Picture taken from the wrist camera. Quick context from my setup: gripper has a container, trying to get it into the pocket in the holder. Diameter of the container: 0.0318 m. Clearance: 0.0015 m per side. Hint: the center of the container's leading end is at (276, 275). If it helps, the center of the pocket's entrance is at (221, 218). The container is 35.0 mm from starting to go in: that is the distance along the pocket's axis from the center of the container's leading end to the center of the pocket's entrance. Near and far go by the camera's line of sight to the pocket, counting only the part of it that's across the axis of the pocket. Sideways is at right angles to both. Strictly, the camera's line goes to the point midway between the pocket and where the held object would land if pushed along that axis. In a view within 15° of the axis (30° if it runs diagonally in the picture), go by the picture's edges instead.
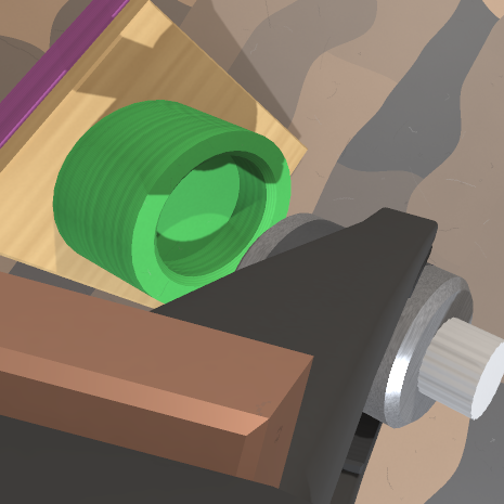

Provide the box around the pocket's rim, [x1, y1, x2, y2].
[162, 158, 271, 279]

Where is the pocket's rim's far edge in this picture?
(258, 237)

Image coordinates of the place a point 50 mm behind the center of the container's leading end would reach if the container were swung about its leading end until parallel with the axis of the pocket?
(460, 369)

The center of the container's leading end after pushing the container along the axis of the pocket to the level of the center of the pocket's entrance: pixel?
(174, 223)

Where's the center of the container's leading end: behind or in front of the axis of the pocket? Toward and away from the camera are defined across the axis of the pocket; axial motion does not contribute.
In front

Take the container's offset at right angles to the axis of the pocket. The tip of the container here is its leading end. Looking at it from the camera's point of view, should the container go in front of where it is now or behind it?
behind

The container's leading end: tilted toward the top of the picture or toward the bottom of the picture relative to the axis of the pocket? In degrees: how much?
Down, 1°

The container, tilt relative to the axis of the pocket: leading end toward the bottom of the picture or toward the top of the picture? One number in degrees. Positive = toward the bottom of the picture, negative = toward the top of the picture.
1

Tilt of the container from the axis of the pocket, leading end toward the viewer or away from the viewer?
Toward
